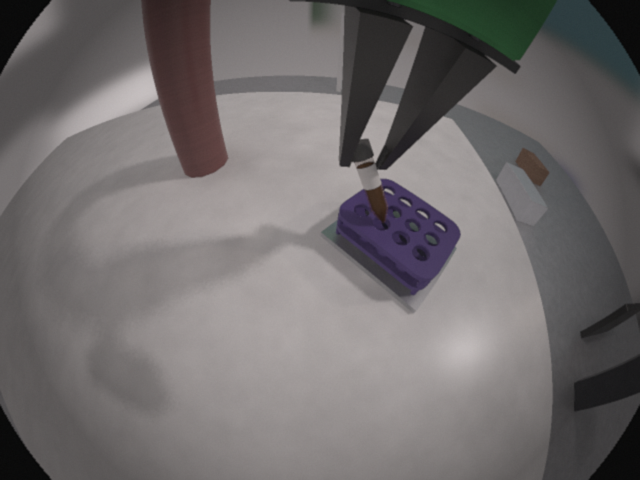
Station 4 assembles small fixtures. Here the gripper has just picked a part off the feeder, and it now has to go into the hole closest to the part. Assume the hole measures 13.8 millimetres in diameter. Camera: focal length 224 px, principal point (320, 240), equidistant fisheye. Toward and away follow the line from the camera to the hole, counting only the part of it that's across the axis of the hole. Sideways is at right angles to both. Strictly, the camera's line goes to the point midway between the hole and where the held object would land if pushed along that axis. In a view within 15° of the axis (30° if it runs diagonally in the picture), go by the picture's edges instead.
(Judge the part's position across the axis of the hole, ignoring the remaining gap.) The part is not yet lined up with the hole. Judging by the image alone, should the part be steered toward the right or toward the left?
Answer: Toward the left
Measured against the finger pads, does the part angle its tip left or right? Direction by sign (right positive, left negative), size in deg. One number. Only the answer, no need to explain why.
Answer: 26
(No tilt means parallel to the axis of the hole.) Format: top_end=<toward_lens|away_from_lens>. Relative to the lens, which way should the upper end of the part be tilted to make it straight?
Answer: top_end=toward_lens
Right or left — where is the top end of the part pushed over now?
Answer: It is pushed over to the left.
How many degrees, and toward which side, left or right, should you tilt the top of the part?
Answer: 31 degrees, right
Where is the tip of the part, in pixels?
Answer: (383, 221)
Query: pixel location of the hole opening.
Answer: (381, 222)
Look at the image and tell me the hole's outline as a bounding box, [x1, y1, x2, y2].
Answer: [372, 216, 389, 229]
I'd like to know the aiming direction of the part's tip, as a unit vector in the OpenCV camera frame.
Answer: [0.38, 0.78, 0.49]
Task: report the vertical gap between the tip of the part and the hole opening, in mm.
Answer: 3 mm
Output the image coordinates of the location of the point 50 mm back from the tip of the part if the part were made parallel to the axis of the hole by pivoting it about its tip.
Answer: (402, 167)
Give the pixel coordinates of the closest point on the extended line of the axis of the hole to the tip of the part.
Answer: (382, 220)
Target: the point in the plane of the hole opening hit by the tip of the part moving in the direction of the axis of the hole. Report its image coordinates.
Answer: (382, 224)
